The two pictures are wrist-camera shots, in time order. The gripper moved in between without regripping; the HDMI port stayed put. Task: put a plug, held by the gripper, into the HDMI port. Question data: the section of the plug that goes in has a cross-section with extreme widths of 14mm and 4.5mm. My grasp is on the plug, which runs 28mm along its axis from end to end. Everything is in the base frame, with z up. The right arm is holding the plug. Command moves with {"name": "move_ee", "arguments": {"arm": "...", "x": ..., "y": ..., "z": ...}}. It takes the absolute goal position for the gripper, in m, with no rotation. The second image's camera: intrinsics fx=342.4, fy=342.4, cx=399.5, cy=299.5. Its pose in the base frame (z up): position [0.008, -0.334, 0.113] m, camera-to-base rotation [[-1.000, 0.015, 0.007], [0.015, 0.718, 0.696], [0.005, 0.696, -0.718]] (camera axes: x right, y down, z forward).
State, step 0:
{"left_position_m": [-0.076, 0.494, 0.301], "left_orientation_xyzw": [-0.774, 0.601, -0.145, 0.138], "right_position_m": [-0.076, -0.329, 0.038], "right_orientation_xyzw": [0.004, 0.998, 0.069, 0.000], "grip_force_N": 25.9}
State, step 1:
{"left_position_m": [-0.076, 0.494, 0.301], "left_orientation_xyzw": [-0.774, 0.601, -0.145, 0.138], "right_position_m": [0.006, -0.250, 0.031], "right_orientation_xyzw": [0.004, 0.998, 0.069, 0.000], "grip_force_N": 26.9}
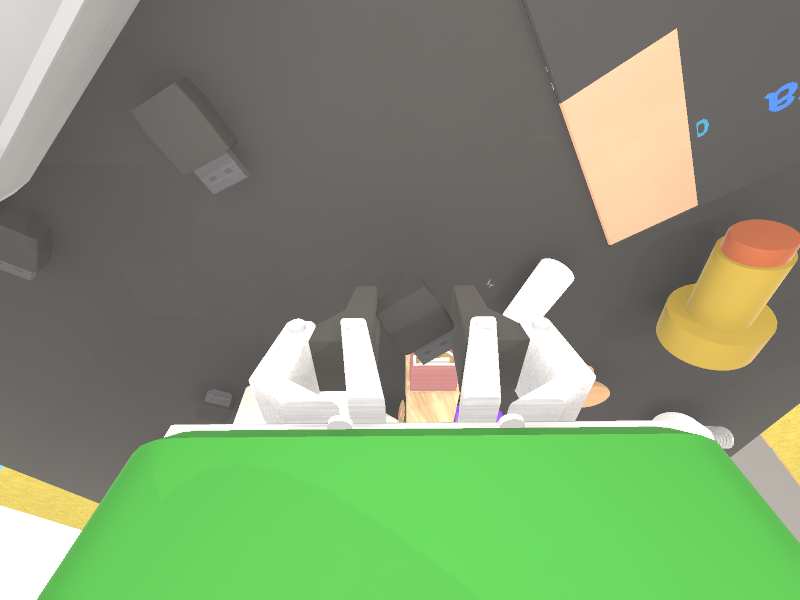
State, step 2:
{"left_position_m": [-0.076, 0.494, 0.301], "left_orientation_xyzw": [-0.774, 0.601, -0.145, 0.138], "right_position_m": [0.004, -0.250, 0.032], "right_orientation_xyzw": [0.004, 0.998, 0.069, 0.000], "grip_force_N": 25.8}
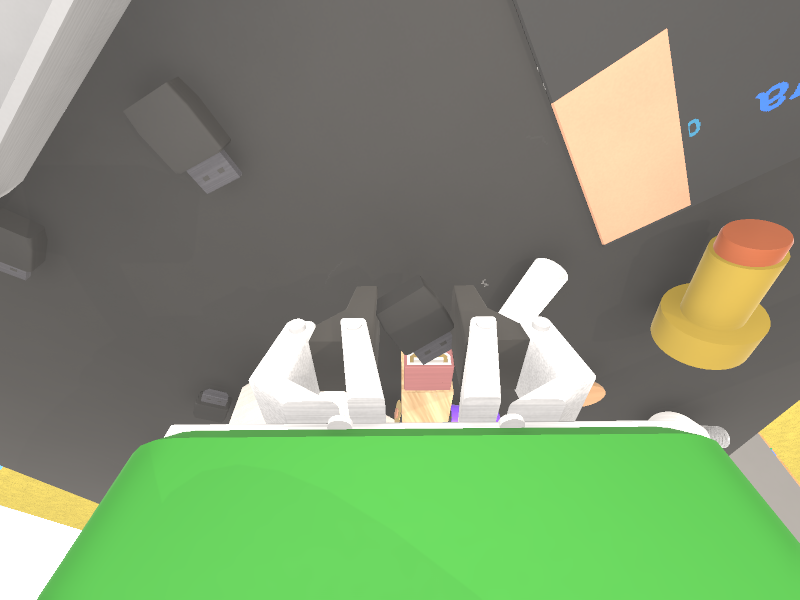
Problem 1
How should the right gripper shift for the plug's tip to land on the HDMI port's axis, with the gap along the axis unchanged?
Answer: {"name": "move_ee", "arguments": {"arm": "right", "x": 0.007, "y": -0.250, "z": 0.027}}
